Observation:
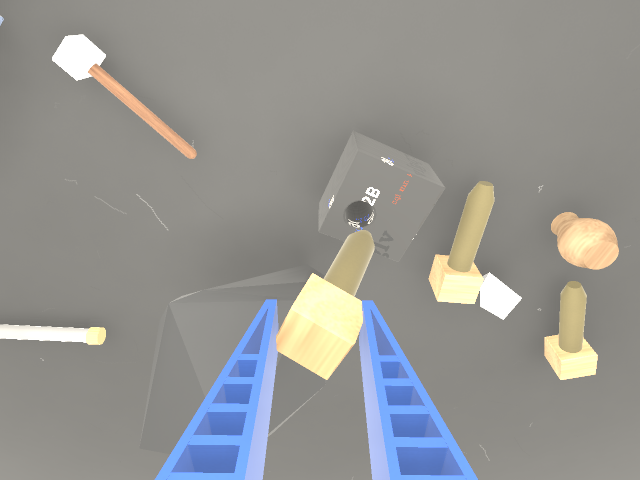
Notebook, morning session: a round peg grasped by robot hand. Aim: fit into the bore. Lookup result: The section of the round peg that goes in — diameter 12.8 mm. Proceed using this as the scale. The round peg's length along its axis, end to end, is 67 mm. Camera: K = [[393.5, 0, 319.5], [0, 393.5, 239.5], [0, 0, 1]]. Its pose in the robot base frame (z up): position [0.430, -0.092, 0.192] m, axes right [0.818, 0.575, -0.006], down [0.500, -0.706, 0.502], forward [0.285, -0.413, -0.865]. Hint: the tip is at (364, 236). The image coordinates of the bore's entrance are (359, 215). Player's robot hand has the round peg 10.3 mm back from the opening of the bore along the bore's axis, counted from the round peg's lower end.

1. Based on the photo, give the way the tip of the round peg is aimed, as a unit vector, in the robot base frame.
[0.25, 0.22, -0.94]

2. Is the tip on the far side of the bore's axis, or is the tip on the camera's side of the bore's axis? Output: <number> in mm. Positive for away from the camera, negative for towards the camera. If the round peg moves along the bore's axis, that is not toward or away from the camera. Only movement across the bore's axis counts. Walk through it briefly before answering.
Tip at (364, 236), bore at (359, 215)
Gap along the axis ≈ 10.3 mm
Pushed straight in, it lands at (362, 225)
Its miss has a component of 10.5 px away from the camera
Scale that way ≈ 1.94 px/mm
Offset = 10.5 / 1.94 = 5.4 mm
Answer: 5.4

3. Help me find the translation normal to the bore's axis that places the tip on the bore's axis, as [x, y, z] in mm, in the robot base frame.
[-4.2, 3.4, 0.0]

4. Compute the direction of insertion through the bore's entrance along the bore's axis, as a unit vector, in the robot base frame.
[0.00, 0.00, -1.00]

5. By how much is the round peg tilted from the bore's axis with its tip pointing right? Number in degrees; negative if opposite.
19

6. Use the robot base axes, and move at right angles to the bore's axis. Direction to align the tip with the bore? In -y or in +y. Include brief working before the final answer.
Move right ≈ -0.3 mm, along [0.68, 0.74, 0.00]
Move away from the camera ≈ -5.4 mm, along [0.74, -0.68, 0.00]
y: -0.3 × 0.74 + -5.4 × -0.68 = 3.5 mm
Answer: +y

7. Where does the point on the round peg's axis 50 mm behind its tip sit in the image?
(327, 310)

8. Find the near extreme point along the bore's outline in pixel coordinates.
(357, 202)

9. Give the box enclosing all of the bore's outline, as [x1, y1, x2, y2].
[344, 201, 374, 228]

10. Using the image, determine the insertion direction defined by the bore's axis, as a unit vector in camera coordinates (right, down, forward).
[0.01, -0.50, 0.86]

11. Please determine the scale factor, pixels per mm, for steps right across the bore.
2.2

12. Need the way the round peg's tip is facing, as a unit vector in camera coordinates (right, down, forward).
[0.34, -0.50, 0.80]

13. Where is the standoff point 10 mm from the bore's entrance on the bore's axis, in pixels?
(361, 225)

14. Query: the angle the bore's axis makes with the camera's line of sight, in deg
27°
